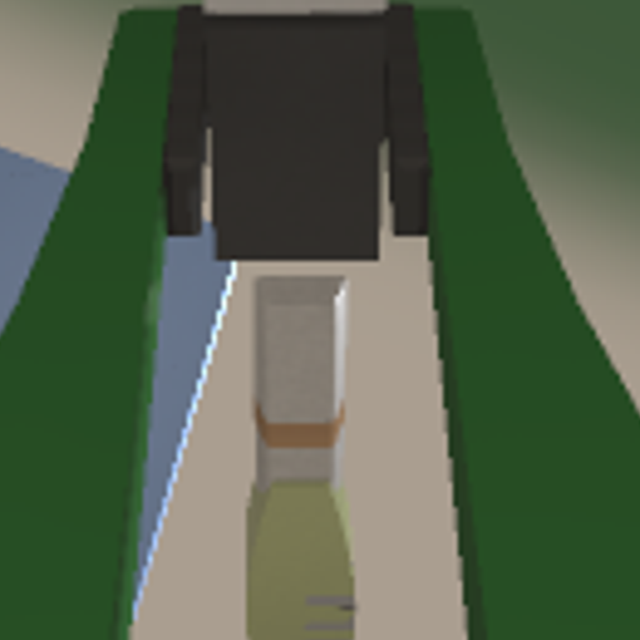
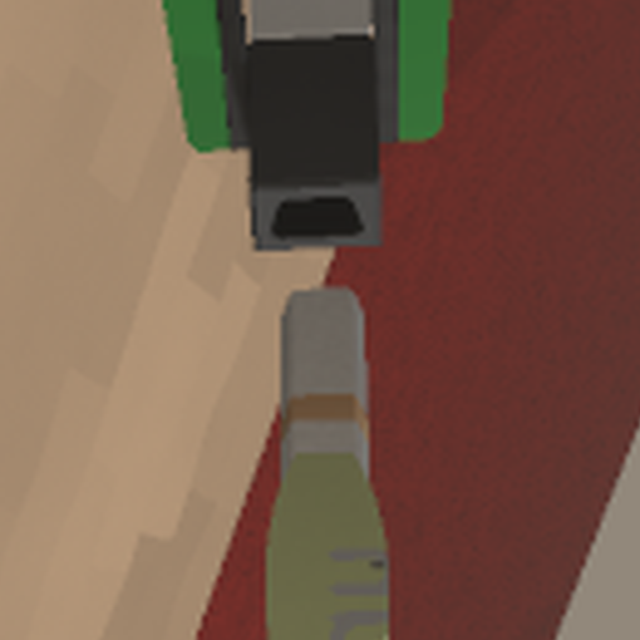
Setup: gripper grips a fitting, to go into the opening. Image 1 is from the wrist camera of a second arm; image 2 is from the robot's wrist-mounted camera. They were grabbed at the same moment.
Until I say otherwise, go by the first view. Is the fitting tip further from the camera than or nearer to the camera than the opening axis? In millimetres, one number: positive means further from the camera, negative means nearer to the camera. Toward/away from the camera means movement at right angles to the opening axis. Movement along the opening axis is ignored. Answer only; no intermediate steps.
1.7
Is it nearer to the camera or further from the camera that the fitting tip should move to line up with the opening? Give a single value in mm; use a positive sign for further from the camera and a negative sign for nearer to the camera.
-1.7
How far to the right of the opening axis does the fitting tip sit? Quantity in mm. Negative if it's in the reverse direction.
0.2
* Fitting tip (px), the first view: [300, 290]
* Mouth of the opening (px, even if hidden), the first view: [296, 227]
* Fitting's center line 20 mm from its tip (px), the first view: [299, 503]
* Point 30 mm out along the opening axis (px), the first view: [298, 554]
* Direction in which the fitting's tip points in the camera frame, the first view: [-0.01, -0.83, -0.55]
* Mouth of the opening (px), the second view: [316, 218]
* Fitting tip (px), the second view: [322, 302]
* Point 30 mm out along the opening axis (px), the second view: [323, 532]
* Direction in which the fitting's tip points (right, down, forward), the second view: [0.00, -0.82, 0.57]
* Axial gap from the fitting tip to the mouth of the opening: 6.9 mm
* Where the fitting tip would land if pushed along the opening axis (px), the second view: [320, 237]
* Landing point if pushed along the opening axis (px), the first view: [300, 206]
